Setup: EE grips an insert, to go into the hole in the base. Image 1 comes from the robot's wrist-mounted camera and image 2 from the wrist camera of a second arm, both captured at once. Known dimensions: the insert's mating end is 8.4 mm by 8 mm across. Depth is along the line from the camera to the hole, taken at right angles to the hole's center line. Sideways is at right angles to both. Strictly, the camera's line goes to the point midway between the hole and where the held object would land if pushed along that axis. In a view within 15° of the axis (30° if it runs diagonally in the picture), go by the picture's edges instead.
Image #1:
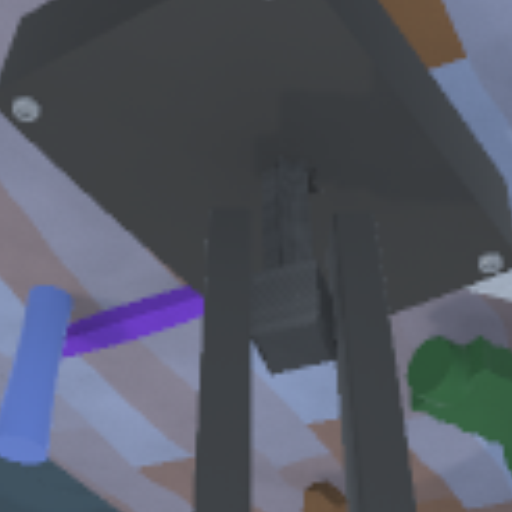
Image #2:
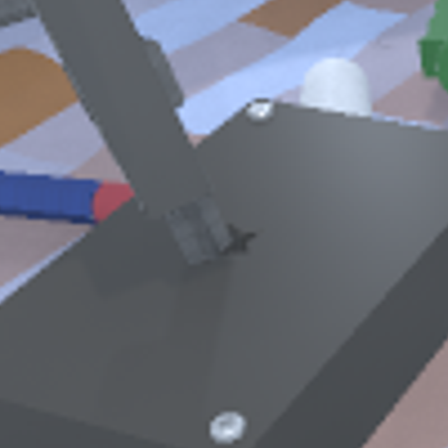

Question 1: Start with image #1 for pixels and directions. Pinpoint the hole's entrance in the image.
(293, 186)

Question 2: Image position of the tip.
(286, 173)

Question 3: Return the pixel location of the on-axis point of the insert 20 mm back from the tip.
(289, 248)

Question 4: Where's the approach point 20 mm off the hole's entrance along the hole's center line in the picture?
(291, 271)

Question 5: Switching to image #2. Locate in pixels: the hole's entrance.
(229, 241)

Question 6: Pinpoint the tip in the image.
(208, 250)

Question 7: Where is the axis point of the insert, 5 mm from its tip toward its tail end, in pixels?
(197, 228)

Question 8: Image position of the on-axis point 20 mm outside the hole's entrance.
(203, 147)

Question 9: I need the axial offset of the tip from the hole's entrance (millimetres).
0.7 mm

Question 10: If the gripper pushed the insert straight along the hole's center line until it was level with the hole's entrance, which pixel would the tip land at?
(209, 253)

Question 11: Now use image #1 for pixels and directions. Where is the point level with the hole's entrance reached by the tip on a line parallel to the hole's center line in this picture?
(286, 170)

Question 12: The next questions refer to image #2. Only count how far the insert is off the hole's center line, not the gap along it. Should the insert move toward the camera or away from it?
away

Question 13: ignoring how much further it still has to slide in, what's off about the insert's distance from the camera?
it's too close

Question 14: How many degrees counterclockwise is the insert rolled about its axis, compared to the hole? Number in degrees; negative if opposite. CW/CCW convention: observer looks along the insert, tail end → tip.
-14

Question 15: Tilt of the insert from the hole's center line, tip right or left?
right

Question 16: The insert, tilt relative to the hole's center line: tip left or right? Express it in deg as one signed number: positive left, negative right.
-9

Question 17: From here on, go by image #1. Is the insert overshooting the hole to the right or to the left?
left
